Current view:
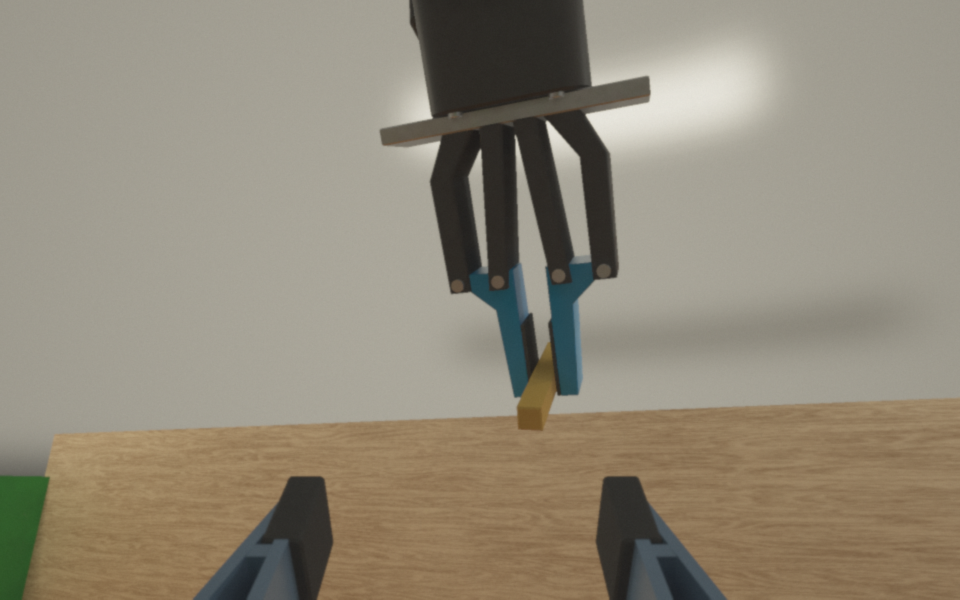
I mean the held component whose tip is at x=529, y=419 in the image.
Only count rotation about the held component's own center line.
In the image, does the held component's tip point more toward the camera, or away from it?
toward

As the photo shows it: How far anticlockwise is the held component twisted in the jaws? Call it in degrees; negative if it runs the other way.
-5
